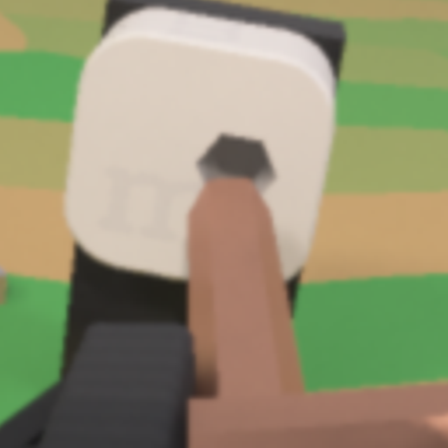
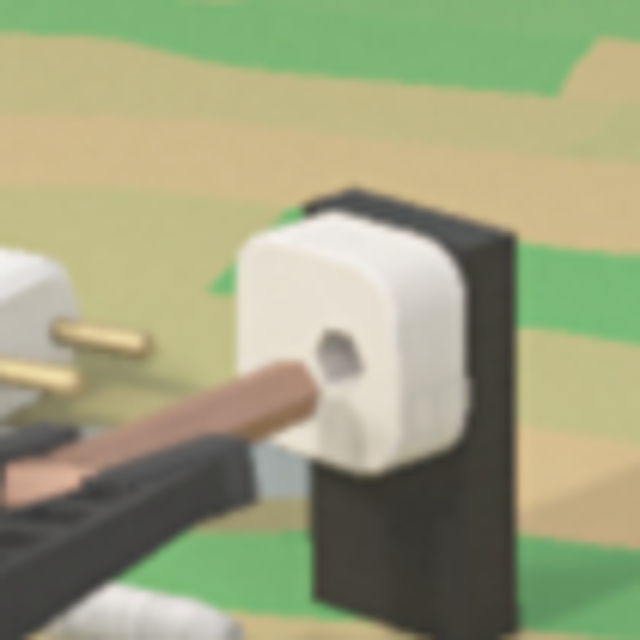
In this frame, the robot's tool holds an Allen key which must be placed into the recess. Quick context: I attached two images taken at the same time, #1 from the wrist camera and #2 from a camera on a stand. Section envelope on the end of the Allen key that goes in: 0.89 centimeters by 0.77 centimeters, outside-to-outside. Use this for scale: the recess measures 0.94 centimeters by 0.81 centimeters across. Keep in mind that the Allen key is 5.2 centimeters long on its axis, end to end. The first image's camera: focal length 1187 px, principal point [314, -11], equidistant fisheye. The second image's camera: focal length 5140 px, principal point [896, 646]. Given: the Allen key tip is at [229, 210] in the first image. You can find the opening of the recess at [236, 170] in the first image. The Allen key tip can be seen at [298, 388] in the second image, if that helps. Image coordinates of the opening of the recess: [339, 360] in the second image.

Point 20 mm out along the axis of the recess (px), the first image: [221, 238]
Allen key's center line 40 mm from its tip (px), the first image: [249, 406]
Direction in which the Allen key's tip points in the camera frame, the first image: [-0.10, -0.20, 0.97]
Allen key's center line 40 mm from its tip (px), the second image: [92, 476]
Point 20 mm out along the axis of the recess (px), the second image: [226, 397]
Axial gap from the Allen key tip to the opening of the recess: 0.0075 m
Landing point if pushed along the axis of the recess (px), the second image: [339, 374]
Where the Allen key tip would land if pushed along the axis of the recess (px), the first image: [234, 186]

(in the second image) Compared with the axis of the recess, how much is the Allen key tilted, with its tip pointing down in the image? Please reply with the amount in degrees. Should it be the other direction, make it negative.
-3

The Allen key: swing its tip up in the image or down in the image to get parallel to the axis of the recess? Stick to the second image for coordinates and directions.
Down

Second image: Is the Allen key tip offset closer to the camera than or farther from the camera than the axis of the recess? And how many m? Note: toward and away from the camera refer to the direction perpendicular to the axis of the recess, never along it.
Farther, 0.0008 m

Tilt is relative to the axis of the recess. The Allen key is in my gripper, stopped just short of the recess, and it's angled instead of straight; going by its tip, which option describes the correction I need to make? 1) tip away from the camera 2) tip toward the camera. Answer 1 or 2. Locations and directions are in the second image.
2

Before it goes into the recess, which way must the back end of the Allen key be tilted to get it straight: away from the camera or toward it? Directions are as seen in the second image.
The back end must be tilted 6° away from the camera.

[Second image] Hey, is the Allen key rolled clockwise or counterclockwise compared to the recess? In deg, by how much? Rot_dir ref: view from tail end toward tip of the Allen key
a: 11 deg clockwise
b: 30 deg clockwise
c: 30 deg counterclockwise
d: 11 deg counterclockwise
d

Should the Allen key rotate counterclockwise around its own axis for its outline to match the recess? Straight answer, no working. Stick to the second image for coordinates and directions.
No

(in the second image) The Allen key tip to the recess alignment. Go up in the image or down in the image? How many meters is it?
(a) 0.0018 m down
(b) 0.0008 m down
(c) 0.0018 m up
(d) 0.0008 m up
c

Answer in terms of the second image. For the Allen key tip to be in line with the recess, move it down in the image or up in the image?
Up

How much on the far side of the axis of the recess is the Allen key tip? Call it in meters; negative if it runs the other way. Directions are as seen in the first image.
+0.0019
